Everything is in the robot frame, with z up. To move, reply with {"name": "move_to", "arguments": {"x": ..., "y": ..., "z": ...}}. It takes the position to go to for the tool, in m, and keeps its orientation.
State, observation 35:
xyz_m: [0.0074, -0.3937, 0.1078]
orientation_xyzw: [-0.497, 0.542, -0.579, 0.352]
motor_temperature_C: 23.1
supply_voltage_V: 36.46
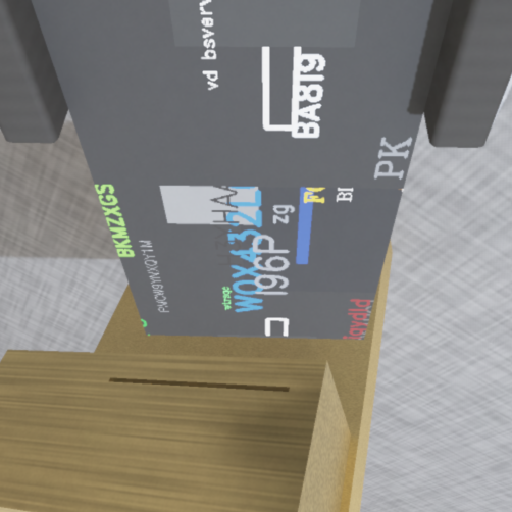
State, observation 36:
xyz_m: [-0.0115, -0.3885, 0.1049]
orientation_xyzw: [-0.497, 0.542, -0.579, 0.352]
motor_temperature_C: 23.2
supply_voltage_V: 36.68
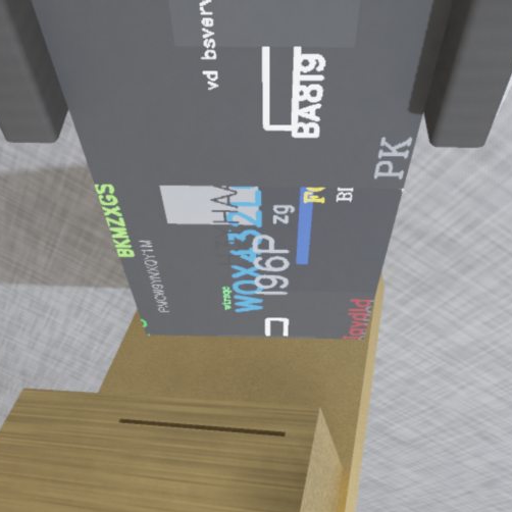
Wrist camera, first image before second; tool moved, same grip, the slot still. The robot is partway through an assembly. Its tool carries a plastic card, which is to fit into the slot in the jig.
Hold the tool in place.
{"name": "move_to", "arguments": {"x": -0.0115, "y": -0.3885, "z": 0.1049}}
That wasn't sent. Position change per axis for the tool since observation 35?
[-0.0189, 0.0052, -0.0029]
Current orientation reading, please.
[-0.497, 0.542, -0.579, 0.352]
